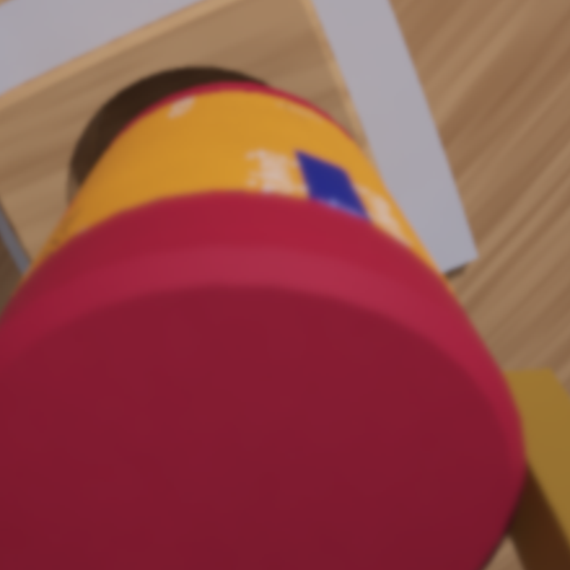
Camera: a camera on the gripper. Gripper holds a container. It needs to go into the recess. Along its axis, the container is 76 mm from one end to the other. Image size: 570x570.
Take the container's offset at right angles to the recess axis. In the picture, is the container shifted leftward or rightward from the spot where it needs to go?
It's shifted rightward.
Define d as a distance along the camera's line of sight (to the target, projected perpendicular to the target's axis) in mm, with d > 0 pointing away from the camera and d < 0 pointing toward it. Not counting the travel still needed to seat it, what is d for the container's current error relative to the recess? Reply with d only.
-0.9
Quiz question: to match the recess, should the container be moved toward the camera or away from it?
Away from it
